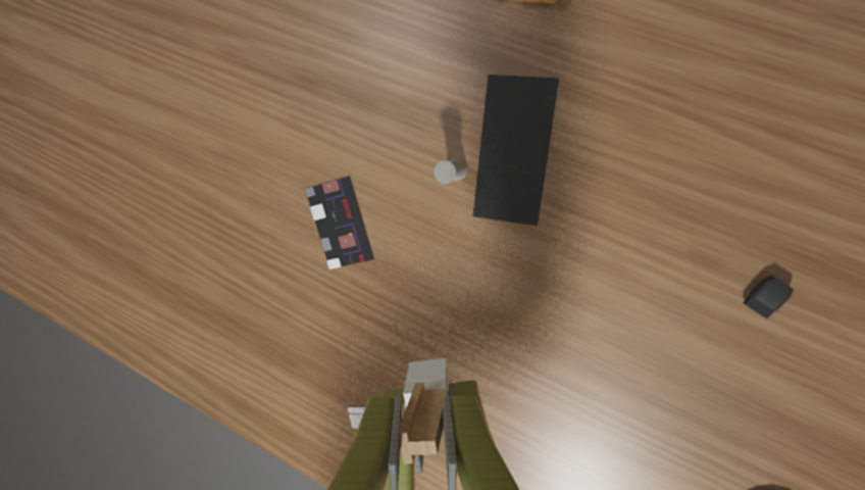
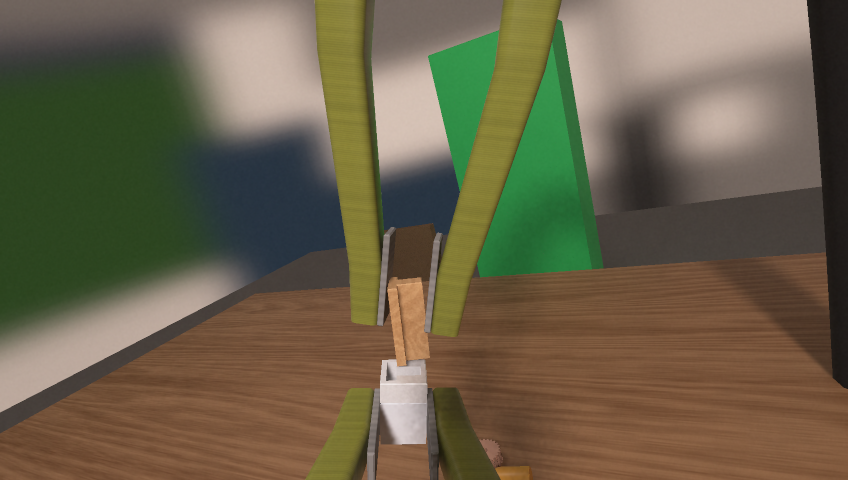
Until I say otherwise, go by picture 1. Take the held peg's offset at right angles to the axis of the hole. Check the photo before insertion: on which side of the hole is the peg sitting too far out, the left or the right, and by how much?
The right, 1.7 mm
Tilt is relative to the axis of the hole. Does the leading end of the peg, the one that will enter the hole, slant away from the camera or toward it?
toward
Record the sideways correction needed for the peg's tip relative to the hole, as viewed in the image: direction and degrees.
Left, 6°
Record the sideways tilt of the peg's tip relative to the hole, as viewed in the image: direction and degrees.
Right, 6°
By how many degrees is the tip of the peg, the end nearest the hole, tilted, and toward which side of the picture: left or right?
6° to the right
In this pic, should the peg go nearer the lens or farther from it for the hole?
Farther
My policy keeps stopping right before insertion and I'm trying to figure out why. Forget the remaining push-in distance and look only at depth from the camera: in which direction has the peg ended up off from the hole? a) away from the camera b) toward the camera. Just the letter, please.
b
